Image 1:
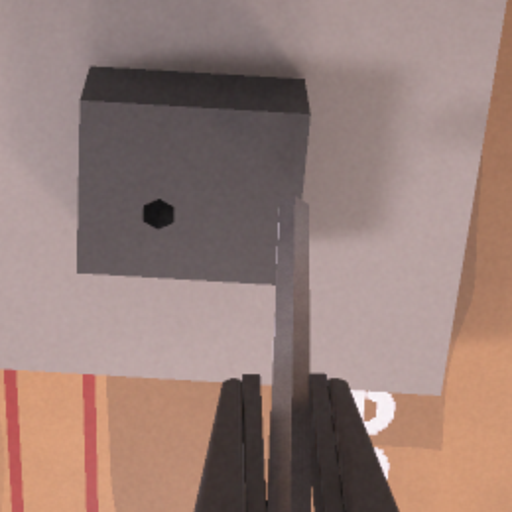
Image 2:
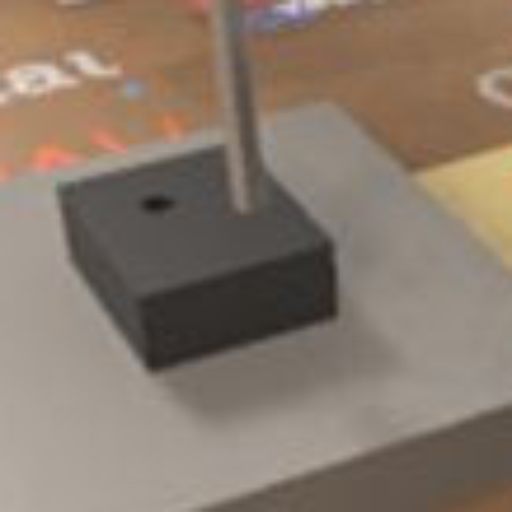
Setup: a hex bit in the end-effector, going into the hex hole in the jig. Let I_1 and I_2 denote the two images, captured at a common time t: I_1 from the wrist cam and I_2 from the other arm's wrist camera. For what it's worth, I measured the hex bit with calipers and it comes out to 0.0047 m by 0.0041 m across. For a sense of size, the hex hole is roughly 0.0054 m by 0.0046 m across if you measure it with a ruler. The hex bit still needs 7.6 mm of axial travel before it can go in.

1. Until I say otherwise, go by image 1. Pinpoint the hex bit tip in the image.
(293, 209)
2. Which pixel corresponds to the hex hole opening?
(158, 214)
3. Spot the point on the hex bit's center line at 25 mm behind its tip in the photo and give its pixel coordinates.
(291, 317)
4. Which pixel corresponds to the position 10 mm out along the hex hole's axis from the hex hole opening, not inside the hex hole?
(154, 250)
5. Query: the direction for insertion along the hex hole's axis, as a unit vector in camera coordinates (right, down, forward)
[0.02, -0.36, 0.93]
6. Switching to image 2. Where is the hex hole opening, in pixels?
(158, 204)
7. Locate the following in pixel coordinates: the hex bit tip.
(251, 206)
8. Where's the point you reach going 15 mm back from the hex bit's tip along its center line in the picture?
(237, 98)
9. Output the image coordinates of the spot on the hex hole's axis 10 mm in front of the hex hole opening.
(149, 140)
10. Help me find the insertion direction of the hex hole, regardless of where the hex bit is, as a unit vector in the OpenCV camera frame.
[0.00, 0.73, 0.68]
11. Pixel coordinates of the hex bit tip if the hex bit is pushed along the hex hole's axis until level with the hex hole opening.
(255, 255)
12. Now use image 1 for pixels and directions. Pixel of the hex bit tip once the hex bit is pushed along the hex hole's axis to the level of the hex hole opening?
(290, 183)
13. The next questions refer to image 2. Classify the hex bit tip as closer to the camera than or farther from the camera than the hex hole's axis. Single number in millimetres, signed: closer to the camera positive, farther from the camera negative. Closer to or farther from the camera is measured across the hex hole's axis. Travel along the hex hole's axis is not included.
15.8
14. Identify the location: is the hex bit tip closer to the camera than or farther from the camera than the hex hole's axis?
Closer
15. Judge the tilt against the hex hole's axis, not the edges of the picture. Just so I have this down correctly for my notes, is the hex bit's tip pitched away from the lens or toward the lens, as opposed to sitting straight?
Toward
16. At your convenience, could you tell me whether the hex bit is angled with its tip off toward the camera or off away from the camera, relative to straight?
Toward
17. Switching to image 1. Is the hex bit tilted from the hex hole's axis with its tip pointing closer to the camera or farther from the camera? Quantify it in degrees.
1 degree closer
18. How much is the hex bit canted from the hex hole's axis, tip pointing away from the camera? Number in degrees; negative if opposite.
-1
